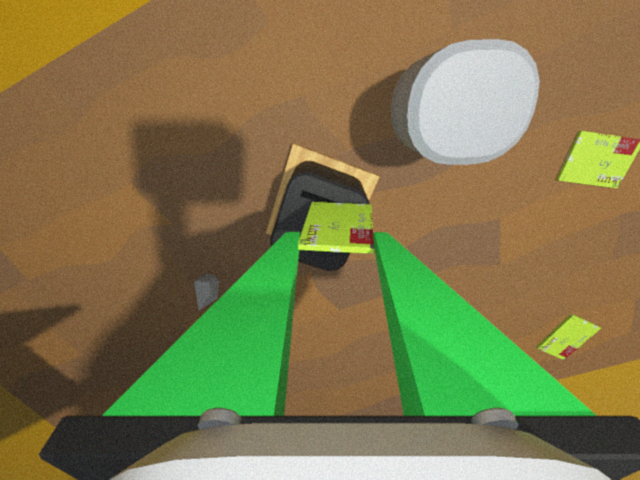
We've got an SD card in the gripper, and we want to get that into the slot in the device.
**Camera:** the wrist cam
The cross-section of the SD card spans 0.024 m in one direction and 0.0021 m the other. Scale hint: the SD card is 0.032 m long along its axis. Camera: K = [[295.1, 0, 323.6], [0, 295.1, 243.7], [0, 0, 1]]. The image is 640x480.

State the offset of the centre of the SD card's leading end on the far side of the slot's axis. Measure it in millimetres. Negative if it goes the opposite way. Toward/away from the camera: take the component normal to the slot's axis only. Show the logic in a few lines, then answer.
Leading end at (341, 205), slot at (328, 203)
Gap along the axis ≈ 6.4 mm
Pushed straight in, it lands at (340, 200)
Its miss has a component of 1.4 px to the near side
Scale that way ≈ 2.26 px/mm
Offset = 1.4 / 2.26 = 0.6 mm
Answer: -0.6
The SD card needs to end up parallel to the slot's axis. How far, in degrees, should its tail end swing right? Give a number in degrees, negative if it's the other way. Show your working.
Leading end at (341, 205)
30 mm back along its center line: (335, 245)
If it were straight, that would be at (345, 235)
The difference has a component of 10.0 px left
At about 3.15 px/mm, that's 10.0 / 3.15 = 3.2 mm
Its tail end leans asin(3.2 / 30) = 6° that way, so its leading end points right
Answer: 6
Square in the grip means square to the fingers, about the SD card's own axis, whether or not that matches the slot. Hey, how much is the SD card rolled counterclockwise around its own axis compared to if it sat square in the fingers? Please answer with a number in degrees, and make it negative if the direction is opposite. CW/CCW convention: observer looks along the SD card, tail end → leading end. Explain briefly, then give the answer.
Across its leading end, its midline runs from (312, 204) to (371, 206)
Square in the fingers, that would run from (312, 204) to (371, 206)
So it's rolled about 0°
Answer: 0
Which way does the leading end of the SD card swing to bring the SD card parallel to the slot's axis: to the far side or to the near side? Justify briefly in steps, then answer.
If it were straight, the SD card would be seen about 18° from end-on
It's seen about 25° from end-on
Its tail end leans 25 - 18 = 7° to the far side, so its leading end points to the near side
Answer: far side
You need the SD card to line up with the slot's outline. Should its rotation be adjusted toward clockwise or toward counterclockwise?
It should be adjusted toward clockwise.
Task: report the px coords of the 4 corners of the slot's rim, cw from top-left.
(302, 190), (356, 209), (353, 215), (300, 196)
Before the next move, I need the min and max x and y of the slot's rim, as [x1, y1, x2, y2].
[300, 190, 356, 215]
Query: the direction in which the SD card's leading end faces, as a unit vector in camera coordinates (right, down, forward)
[0.11, -0.54, 0.83]
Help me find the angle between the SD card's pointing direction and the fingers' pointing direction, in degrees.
8
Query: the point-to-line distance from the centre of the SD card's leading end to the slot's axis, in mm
5.3
